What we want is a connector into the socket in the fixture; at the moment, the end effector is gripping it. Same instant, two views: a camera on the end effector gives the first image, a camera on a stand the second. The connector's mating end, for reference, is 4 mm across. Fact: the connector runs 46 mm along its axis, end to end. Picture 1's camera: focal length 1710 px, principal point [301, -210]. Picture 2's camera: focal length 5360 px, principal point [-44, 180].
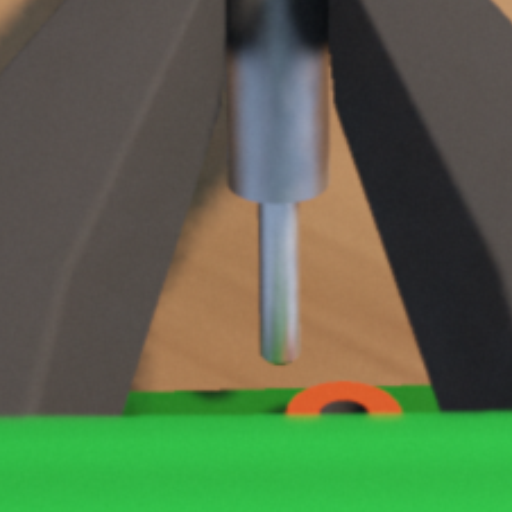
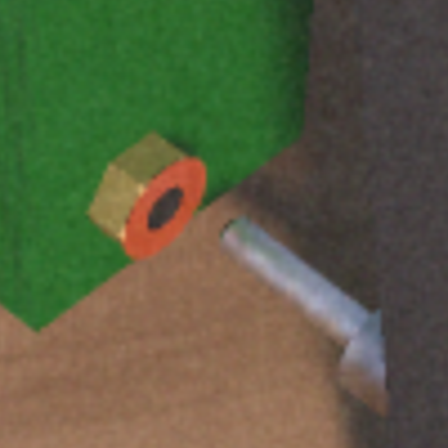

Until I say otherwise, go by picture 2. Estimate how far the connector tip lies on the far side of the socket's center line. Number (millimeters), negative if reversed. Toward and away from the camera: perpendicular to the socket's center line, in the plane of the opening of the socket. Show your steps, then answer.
Picture 2: leading end at [229, 231], socket at [164, 208]
Picture 1: leading end at [280, 357], socket at [344, 414]
Let g be the gap along the axis, d the offset away from picture 2's camera, and s the offset downward in picture 2
s ≈ -1.8 mm
In picture 2 it looks 6.0 mm out along the axis: 0.89 g + 0.45 d = 6.0
In picture 1 it looks -6.2 mm across the axis (right is positive): -0.63 d + 0.78 s = -6.2
Solving: g = 2.9 mm, d = 7.6 mm
Final answer: +7.6

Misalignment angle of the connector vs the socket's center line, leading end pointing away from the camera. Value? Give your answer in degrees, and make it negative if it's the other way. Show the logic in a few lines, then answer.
Leading end at [229, 231]
10 mm back along its center line: [308, 292]
If it were straight, that would be at [308, 289]
The difference has a component of 2.1 px away from the camera
At about 4.67 px/mm, that's 2.1 / 4.67 = 0.4 mm
Its back end leans asin(0.4 / 10) = 2° that way, so its leading end points towards the camera
Final answer: -2

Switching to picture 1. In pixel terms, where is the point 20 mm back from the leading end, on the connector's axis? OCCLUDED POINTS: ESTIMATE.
[278, 162]

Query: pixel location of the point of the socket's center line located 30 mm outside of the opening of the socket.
[346, 118]

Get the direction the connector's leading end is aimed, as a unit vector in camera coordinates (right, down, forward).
[0.01, 0.98, 0.18]

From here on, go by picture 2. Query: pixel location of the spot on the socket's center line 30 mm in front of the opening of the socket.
[409, 387]

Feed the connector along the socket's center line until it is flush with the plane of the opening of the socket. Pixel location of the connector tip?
[206, 214]

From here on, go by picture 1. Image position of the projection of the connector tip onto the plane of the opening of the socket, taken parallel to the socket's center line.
[280, 384]

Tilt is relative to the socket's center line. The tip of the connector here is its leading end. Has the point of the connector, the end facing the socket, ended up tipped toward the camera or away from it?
Toward the camera

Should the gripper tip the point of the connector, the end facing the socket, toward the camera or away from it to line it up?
Away from it
